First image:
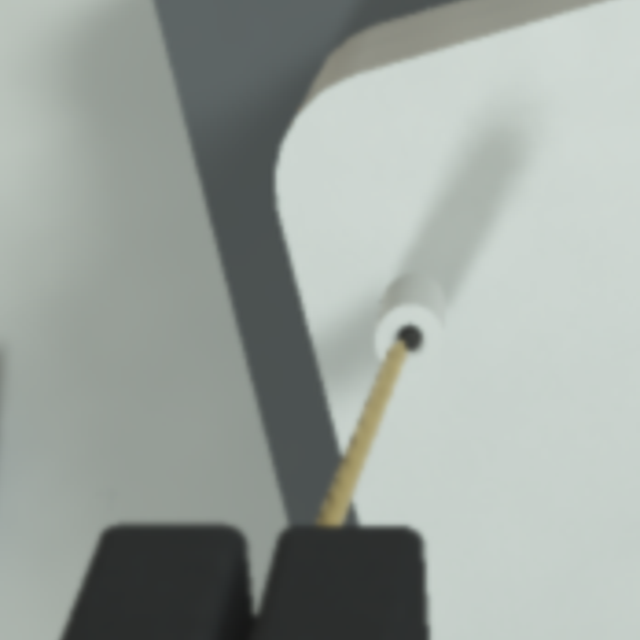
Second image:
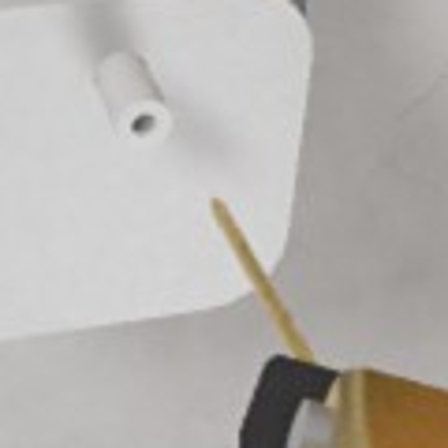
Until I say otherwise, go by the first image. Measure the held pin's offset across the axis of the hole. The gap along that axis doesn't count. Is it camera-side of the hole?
Yes.

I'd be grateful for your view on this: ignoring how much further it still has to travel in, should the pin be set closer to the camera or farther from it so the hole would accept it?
farther

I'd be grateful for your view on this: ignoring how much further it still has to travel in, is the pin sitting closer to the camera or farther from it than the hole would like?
closer

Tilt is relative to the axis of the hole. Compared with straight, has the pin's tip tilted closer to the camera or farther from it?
Closer to the camera.

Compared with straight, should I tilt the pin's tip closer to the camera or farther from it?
Farther from the camera.

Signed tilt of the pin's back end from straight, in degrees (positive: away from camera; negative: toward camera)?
+5°

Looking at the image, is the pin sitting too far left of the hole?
Yes

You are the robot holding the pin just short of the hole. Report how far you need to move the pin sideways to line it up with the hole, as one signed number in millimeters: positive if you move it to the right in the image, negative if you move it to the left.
+0.7 mm

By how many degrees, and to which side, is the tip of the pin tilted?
6° to the right
